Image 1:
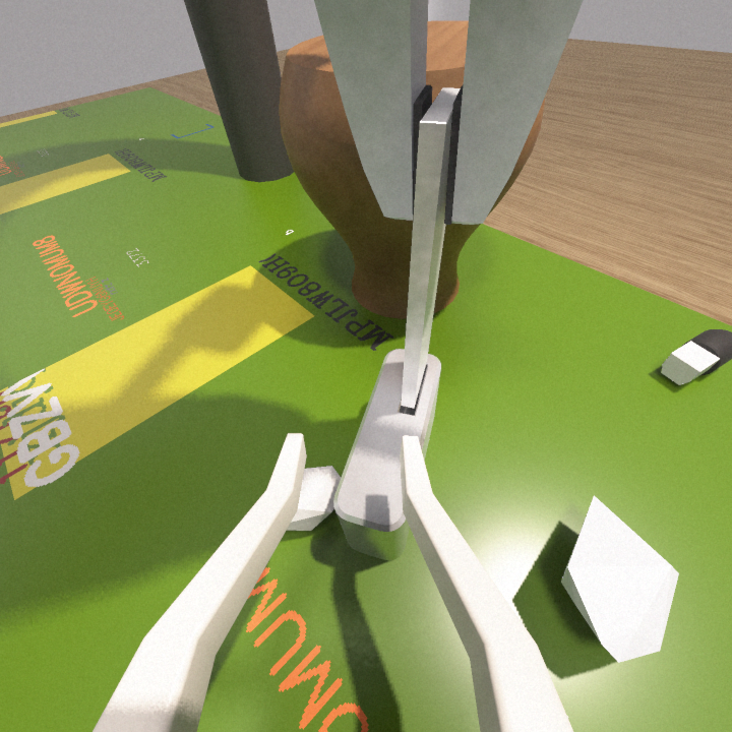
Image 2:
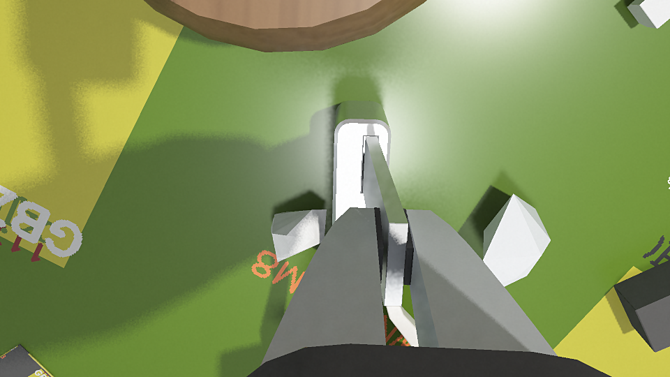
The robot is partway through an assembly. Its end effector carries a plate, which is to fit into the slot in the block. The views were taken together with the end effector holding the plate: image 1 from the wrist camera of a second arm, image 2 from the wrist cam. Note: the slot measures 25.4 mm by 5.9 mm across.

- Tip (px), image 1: (414, 382)
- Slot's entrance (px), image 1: (414, 386)
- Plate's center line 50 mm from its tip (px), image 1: (426, 273)
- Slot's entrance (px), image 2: (369, 165)
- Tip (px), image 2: (369, 164)
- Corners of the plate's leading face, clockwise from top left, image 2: (365, 136), (377, 136), (374, 191), (362, 191)
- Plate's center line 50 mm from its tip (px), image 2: (381, 208)
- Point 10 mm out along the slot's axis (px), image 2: (370, 173)
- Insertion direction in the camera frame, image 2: [0.02, -0.37, 0.93]
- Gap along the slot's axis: 1.5 mm
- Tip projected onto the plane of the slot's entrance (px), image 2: (369, 163)
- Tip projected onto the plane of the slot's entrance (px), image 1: (414, 384)
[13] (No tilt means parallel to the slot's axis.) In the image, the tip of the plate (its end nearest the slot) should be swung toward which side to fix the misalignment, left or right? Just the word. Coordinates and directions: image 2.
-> right
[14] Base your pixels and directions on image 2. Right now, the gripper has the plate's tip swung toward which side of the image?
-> Left
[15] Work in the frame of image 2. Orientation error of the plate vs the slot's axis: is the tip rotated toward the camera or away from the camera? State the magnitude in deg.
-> Away, 1°
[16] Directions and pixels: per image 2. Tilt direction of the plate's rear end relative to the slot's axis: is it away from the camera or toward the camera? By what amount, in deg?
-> Toward, 1°
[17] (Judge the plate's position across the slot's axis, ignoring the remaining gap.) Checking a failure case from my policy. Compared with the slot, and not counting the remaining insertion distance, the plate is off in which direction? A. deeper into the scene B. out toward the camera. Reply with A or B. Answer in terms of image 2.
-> B
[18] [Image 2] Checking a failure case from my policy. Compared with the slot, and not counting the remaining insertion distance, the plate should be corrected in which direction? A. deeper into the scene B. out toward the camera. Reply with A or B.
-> A
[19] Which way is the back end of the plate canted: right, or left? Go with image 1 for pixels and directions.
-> It's canted right.
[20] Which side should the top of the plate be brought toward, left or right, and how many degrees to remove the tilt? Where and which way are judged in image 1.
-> Left, 2°
